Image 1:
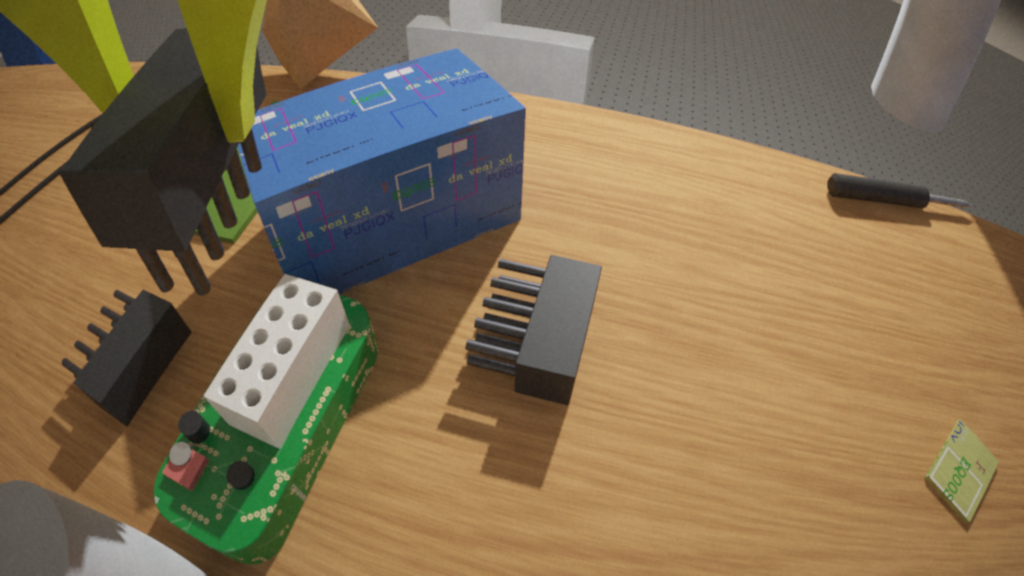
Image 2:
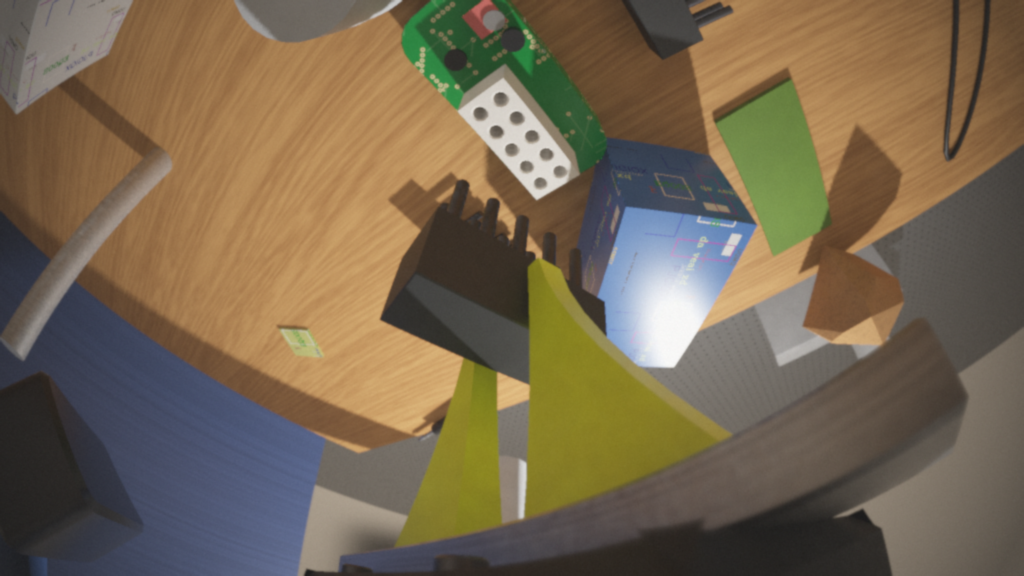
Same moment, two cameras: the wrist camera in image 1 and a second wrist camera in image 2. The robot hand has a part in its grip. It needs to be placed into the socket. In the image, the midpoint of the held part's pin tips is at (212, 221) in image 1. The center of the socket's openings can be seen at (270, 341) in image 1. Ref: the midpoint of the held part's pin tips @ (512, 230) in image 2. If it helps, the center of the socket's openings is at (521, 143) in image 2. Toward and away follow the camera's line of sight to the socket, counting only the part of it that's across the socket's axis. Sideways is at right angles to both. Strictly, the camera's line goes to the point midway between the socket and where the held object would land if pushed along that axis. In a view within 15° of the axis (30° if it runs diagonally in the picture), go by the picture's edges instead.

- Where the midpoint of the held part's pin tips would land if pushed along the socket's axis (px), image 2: (515, 146)
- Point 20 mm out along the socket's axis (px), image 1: (243, 293)
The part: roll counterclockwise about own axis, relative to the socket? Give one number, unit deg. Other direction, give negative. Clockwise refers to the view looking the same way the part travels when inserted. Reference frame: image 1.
18
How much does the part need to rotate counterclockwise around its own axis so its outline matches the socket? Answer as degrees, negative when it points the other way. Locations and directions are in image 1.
-18
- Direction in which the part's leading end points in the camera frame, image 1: [-0.10, 0.60, 0.79]
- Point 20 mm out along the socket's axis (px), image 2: (521, 174)
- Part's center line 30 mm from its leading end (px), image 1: (165, 95)
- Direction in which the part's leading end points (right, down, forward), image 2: [0.09, -0.75, 0.65]
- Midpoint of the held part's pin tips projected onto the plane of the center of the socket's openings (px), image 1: (277, 345)
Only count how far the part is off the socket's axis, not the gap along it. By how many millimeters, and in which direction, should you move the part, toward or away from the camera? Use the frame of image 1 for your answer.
2.1 mm away from the camera
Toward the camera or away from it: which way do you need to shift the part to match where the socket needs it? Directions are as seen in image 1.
Away
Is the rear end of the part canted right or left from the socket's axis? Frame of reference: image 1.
Right
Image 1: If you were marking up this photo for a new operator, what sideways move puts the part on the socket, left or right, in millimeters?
Left, 1.0 mm
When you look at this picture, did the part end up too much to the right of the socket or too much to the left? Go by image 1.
right
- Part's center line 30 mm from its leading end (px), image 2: (497, 336)
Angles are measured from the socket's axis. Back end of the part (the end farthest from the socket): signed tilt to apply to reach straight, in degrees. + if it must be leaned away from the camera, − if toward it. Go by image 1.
4°
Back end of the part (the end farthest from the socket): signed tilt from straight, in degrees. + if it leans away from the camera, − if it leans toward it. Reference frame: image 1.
-4°
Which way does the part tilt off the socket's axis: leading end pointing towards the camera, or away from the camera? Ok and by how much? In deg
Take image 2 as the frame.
Towards, 3°
